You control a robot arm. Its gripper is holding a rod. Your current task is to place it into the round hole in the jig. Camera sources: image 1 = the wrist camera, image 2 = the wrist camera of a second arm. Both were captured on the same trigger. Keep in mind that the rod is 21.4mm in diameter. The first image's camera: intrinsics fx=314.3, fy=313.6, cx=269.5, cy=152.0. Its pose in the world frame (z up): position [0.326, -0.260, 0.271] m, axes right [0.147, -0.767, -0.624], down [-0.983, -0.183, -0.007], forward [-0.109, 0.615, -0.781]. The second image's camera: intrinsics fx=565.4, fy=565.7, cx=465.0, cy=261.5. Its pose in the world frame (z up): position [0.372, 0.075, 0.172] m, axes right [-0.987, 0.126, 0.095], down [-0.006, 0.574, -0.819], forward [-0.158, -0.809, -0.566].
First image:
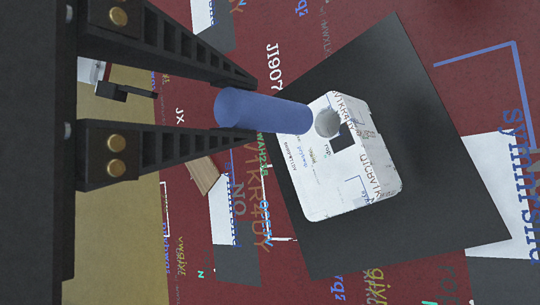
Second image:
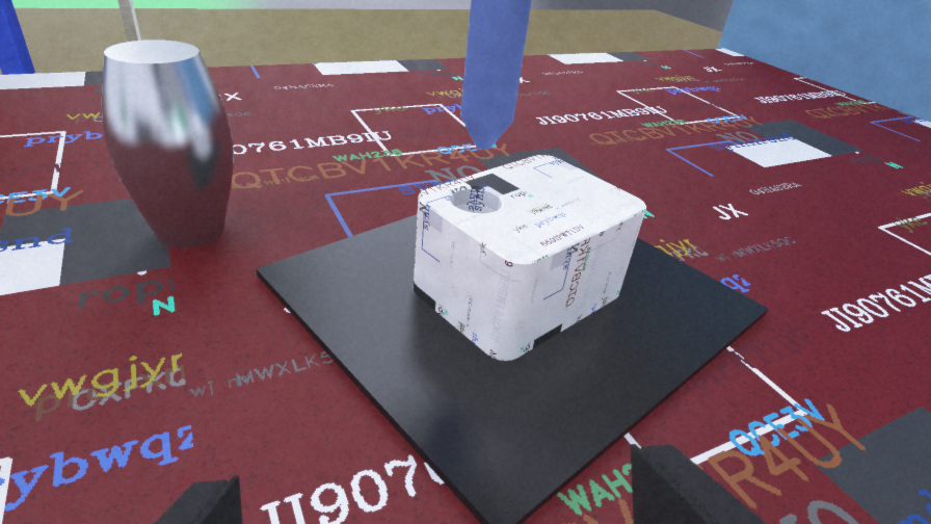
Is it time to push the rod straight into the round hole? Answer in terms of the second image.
Yes. It's lined up and straight, so slide it straight in.

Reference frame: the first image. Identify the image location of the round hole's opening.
[326, 123]

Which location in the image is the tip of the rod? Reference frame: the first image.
[309, 121]

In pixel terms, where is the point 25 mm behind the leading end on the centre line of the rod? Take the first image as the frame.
[289, 117]

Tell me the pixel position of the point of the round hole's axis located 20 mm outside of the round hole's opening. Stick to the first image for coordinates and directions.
[312, 121]

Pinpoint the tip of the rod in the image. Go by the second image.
[483, 146]

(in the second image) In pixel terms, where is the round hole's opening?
[476, 199]

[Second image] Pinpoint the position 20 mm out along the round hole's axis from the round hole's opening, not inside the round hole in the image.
[481, 156]

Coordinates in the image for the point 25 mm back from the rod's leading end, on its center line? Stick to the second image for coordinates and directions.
[490, 86]

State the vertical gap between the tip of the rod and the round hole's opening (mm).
24.4

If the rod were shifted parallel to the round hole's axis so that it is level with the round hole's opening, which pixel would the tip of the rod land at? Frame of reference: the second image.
[476, 199]

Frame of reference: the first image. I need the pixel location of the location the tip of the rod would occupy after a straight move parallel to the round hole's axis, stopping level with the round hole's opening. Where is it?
[326, 123]
